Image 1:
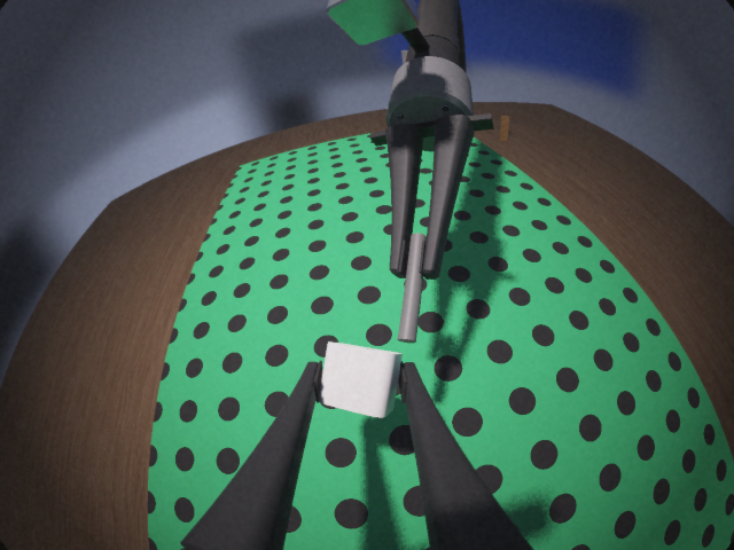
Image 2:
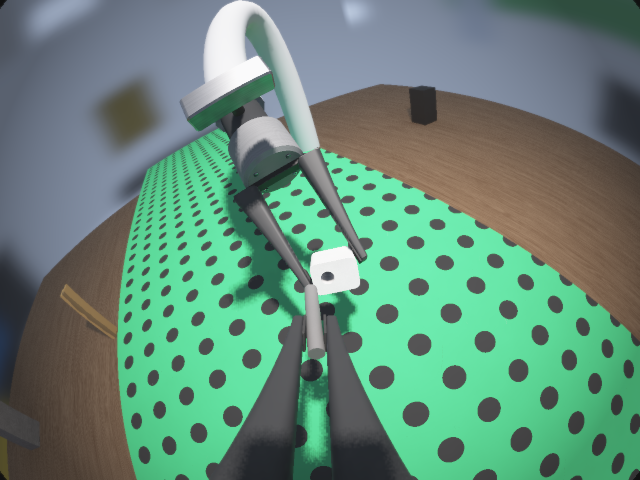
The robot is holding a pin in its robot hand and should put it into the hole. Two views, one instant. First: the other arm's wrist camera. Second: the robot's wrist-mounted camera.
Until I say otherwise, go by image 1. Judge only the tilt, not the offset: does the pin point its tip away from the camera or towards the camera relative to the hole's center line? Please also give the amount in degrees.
11° towards
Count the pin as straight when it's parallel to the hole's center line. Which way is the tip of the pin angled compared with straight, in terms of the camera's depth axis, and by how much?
Toward the camera, 11°
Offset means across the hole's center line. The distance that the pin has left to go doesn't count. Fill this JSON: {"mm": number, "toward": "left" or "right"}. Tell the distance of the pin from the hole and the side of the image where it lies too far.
{"mm": 14.4, "toward": "right"}
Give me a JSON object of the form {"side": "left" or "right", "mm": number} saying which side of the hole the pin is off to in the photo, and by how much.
{"side": "right", "mm": 14.4}
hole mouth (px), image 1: (376, 350)
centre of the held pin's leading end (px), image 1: (406, 341)
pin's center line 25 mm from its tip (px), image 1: (412, 296)
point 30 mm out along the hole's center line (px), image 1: (385, 293)
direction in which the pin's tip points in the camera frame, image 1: [-0.17, 0.90, -0.39]
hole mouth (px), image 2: (327, 277)
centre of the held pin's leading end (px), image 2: (310, 289)
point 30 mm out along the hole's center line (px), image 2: (329, 295)
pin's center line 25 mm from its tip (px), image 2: (312, 310)
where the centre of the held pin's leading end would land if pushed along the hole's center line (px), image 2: (311, 285)
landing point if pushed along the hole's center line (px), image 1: (404, 354)
